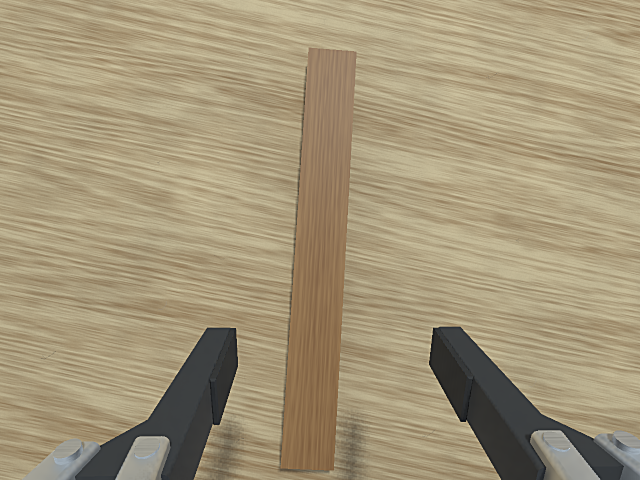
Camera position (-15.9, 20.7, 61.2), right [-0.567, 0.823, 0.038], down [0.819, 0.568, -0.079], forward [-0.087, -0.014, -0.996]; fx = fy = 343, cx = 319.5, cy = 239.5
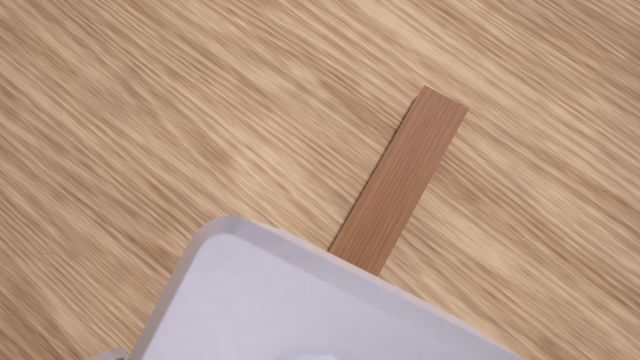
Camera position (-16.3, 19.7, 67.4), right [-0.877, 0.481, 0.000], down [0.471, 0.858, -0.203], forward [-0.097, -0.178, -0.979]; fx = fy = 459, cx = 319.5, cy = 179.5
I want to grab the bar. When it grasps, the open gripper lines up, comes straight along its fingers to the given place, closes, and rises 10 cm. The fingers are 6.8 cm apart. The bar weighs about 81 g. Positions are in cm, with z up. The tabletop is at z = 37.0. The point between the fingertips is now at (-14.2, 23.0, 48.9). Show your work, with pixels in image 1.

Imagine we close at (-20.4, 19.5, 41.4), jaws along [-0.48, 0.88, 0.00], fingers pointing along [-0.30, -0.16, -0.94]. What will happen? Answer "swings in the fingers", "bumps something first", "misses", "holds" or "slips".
Open fingertips: (276, 187) and (391, 199)
Their height above the table: 4.4 cm
Way in: clear.
Between the pads: nothing. They close 2.8 cm short of it.
Answer: misses
